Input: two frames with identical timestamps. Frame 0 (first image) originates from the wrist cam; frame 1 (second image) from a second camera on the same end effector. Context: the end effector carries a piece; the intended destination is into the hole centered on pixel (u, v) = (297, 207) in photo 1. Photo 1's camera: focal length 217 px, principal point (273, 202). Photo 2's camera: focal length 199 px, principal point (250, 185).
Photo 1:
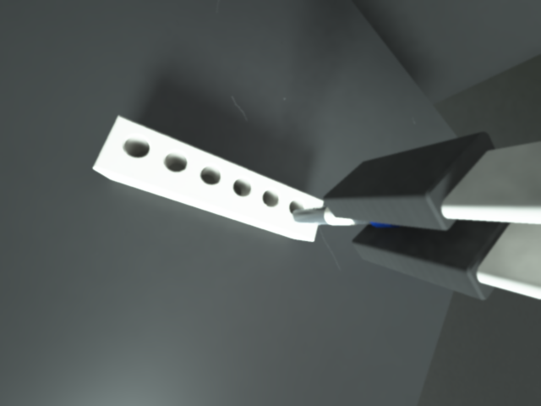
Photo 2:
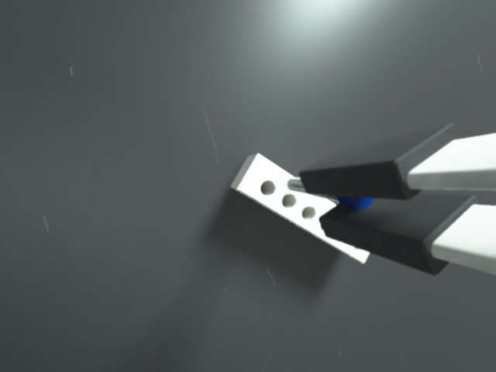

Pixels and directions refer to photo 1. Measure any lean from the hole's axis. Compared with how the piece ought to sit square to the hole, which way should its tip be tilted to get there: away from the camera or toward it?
Away from the camera

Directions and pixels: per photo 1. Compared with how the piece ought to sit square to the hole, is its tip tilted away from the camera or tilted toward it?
Toward it

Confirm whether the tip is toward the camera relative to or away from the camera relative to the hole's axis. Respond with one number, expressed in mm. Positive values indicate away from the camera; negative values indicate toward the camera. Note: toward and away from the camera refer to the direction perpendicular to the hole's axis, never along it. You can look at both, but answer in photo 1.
-9.4

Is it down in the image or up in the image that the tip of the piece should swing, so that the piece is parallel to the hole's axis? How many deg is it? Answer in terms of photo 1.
0 degrees
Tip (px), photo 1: (297, 216)
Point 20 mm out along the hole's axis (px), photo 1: (314, 205)
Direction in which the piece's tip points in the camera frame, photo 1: [-0.43, 0.09, 0.90]
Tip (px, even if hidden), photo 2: (291, 183)
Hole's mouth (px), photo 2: (267, 188)
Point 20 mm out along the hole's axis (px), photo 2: (279, 191)
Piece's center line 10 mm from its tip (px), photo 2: (298, 185)
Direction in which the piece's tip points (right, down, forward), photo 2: [-0.21, -0.07, 0.98]
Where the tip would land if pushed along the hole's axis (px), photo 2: (281, 182)
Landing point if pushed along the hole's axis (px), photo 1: (285, 217)
